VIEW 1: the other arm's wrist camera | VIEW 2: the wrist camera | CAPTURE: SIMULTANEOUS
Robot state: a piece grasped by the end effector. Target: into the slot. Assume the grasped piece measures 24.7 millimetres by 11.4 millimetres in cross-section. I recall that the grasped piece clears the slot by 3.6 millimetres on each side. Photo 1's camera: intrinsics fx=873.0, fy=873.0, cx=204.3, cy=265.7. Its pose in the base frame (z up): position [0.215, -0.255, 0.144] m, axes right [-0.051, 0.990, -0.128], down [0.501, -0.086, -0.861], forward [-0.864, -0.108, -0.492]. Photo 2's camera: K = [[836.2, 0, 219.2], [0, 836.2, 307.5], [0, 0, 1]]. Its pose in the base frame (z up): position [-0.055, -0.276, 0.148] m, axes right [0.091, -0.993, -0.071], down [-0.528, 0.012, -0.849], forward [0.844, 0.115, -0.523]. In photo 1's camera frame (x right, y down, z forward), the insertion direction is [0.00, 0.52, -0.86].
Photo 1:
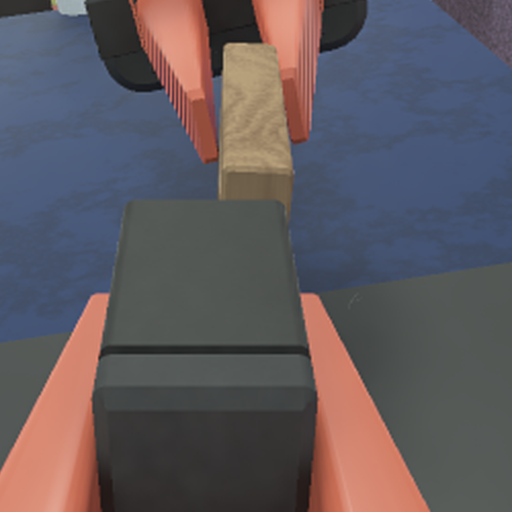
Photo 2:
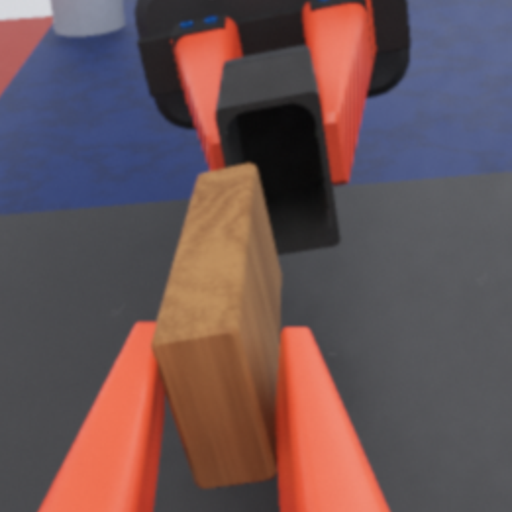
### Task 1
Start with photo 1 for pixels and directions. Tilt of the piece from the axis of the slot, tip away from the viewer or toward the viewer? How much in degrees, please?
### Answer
Away, 2°
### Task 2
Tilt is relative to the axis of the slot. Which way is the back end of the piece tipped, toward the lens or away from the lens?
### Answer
Toward the lens
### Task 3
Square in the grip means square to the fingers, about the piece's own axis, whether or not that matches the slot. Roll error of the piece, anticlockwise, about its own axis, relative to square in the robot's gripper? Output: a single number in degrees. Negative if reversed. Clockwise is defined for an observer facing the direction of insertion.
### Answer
+15
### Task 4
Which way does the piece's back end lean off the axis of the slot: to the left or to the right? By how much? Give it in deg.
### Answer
Right, 1°
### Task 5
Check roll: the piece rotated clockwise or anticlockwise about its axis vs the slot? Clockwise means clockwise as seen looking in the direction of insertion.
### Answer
Anticlockwise
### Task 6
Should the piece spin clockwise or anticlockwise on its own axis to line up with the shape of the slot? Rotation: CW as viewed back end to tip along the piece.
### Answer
Clockwise
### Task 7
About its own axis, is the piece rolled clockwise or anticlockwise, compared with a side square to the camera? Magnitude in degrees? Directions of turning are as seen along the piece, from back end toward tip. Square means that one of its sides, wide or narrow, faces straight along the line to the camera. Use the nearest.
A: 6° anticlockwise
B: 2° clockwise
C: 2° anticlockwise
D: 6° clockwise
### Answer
A
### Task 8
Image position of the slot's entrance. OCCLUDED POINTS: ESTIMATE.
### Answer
(204, 308)
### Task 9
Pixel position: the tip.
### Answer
(253, 236)
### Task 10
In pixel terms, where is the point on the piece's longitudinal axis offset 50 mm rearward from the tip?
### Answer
(247, 115)
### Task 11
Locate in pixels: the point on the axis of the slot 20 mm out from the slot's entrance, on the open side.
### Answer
(204, 240)
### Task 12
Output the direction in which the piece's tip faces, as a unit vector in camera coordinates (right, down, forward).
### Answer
[-0.02, 0.54, -0.84]
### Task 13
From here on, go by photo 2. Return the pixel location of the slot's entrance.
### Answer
(279, 180)
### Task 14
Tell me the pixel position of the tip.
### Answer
(240, 227)
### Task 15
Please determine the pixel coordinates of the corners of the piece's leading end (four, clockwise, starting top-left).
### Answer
(200, 176), (252, 165), (278, 276), (229, 285)
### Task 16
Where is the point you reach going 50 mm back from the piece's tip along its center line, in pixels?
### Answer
(221, 371)
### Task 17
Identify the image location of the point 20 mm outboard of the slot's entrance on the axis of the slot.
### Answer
(281, 219)
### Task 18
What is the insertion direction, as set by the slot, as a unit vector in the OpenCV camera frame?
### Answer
[0.04, -0.51, 0.86]
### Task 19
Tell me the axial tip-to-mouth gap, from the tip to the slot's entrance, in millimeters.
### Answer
21.1 mm
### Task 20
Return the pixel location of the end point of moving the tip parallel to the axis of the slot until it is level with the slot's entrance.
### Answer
(242, 185)
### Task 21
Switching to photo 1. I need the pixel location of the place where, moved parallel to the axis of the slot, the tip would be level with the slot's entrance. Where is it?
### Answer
(260, 307)
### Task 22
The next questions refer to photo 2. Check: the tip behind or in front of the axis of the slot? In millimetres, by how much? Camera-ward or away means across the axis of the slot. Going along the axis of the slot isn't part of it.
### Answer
Behind, 1.2 mm
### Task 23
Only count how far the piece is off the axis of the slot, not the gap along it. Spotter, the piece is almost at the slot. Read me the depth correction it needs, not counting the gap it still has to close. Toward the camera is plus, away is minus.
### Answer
+1.2 mm
